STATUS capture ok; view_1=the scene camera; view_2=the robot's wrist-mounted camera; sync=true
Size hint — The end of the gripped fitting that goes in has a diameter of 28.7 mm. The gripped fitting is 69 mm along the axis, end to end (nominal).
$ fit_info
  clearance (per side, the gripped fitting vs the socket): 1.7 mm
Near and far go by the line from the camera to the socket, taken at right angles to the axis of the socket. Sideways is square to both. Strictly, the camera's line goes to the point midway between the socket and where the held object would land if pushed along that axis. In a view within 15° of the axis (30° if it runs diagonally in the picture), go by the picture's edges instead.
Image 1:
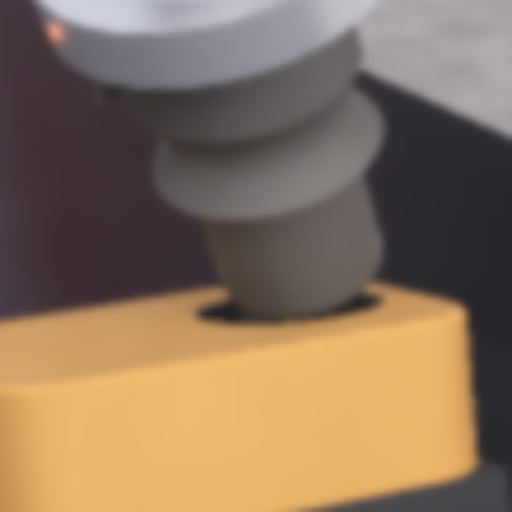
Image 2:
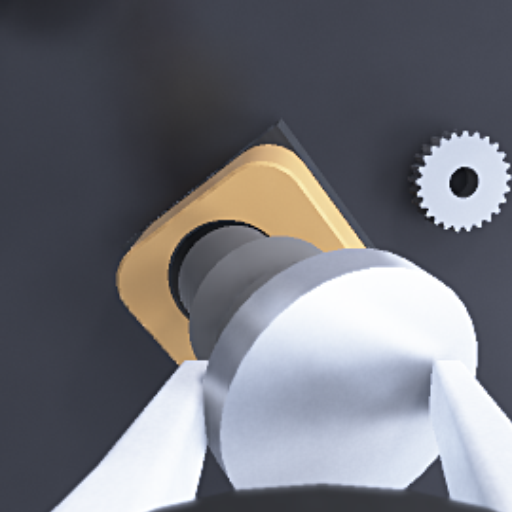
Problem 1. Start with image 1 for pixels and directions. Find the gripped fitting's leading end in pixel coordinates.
[304, 269]
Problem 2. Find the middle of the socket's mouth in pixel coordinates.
[289, 306]
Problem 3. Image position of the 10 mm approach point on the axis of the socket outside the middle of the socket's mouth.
[284, 250]
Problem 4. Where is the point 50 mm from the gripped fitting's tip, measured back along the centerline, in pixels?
[232, 30]
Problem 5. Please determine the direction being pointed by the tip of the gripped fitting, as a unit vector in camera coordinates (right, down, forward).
[0.13, 0.73, 0.67]
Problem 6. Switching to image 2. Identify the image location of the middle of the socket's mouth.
[229, 280]
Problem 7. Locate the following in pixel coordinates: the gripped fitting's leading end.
[228, 276]
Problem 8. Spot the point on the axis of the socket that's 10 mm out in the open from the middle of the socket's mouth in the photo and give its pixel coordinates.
[225, 292]
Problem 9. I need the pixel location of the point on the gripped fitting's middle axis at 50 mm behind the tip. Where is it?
[314, 361]
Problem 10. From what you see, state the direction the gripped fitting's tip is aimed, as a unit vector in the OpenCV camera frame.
[-0.46, -0.45, 0.77]
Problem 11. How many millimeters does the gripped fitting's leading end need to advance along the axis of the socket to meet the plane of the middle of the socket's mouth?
6.7 mm
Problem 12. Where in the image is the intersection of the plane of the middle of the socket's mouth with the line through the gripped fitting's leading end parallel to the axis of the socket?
[231, 268]
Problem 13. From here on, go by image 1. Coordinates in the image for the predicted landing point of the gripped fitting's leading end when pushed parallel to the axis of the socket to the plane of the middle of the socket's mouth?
[307, 306]
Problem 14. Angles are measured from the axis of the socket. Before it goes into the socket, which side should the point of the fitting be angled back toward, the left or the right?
It should be angled back toward the left.
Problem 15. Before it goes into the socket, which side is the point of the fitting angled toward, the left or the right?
It's angled toward the right.
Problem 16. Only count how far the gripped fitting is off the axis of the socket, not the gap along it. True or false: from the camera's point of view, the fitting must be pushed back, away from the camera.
True
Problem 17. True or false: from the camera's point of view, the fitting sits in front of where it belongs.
True
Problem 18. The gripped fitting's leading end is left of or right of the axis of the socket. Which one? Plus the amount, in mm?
right, 3.2 mm
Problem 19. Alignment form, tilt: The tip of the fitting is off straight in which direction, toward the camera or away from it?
The tip is off straight by 26° away from the camera.
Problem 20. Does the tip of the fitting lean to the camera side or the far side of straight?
It leans to the far side, by 26°.
